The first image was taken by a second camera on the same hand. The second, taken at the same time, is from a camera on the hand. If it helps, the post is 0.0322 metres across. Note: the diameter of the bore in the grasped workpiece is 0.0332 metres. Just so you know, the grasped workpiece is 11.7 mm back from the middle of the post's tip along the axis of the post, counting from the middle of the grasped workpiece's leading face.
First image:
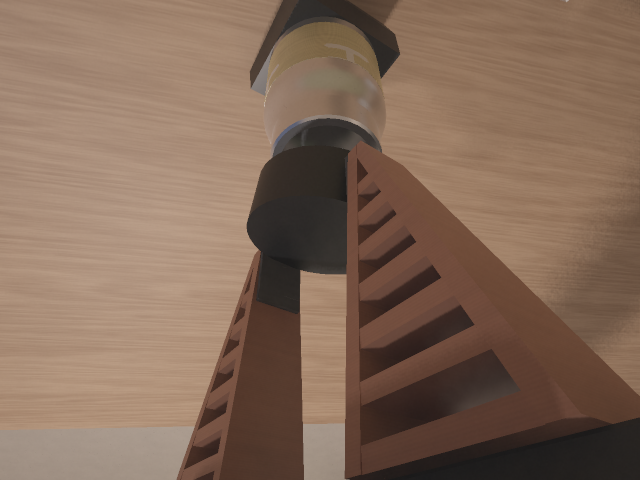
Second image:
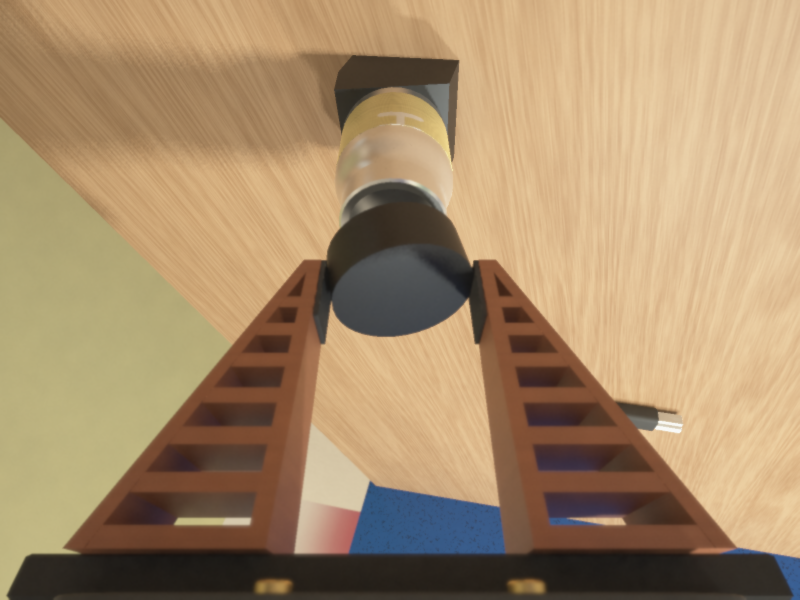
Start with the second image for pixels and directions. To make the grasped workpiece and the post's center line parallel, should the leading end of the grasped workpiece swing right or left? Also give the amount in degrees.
11° right

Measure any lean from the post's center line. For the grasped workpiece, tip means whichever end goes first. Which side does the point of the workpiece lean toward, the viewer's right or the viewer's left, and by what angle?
The viewer's left, 11°

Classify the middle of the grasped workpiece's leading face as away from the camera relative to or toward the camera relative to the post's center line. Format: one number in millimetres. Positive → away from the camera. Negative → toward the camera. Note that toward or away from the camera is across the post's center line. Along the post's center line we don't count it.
0

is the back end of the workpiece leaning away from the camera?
yes

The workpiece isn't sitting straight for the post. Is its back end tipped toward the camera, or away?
Away

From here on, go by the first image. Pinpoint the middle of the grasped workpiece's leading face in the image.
[326, 193]

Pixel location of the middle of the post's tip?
[326, 164]

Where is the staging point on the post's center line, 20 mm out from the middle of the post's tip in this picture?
[328, 216]

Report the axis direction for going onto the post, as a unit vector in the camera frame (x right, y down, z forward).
[-0.01, -0.78, 0.63]

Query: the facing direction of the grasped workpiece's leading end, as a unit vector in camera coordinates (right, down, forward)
[0.14, -0.85, 0.51]

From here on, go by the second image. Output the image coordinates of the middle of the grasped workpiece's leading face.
[393, 254]

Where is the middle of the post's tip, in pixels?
[393, 226]

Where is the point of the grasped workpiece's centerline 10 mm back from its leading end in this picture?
[400, 281]

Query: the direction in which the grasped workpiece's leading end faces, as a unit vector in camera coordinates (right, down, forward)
[-0.19, -0.78, 0.60]

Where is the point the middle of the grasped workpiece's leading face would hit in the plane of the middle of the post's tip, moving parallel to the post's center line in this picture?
[393, 227]

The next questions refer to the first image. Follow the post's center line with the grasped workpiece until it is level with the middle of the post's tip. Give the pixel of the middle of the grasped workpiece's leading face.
[325, 164]
